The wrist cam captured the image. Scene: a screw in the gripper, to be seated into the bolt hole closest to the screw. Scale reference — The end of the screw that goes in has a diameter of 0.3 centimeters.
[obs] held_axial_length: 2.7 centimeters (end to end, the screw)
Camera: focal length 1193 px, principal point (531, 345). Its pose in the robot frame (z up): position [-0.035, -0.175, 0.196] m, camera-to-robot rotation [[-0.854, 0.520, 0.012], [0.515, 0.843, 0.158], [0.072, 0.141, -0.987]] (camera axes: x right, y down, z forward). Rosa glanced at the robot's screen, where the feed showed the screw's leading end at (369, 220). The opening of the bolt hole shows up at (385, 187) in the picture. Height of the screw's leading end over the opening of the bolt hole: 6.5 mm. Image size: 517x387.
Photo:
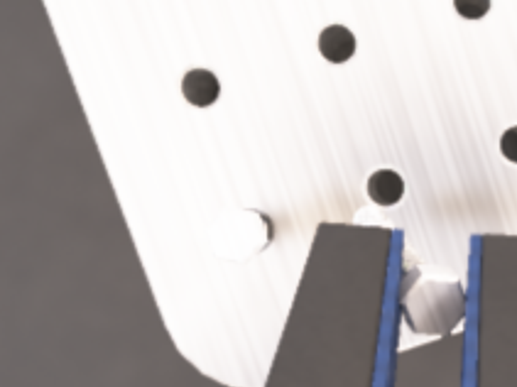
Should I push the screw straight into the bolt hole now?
No. Swing the screw's back end 13.9° to the left and 11.6° toward the top of the picture, pivoting on its tip. Move the screw 1 mm to the right and 3 mm toward the top of the picture. Then guide it straight in.
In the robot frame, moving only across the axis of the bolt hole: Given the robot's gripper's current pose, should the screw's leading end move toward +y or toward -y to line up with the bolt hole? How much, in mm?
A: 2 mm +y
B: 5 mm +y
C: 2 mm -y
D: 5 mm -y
C
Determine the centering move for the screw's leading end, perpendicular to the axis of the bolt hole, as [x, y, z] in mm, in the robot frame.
[-2.6, -2.0, 0.0]
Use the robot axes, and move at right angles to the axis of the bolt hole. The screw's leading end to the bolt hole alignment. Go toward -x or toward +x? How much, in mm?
3 mm -x
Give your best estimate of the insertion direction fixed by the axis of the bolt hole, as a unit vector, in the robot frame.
[0.00, 0.00, -1.00]
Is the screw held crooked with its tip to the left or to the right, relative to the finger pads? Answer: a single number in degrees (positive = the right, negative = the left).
-15.4
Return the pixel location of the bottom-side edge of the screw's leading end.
(369, 235)
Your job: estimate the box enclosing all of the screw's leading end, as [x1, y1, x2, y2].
[354, 205, 384, 235]
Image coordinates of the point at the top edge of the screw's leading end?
(369, 205)
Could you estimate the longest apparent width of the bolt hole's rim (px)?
39
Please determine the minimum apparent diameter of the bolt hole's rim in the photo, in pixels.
38
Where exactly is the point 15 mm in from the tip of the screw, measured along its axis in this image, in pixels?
(403, 264)
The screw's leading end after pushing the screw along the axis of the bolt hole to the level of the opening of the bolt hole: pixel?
(373, 218)
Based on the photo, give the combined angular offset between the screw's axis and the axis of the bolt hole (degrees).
18.3
